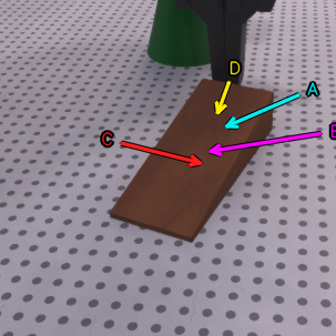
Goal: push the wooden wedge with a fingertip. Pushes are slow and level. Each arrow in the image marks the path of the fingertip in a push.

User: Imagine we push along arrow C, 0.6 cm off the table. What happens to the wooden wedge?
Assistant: It slides, and turns counterclockwise by about 30° (seen from above).
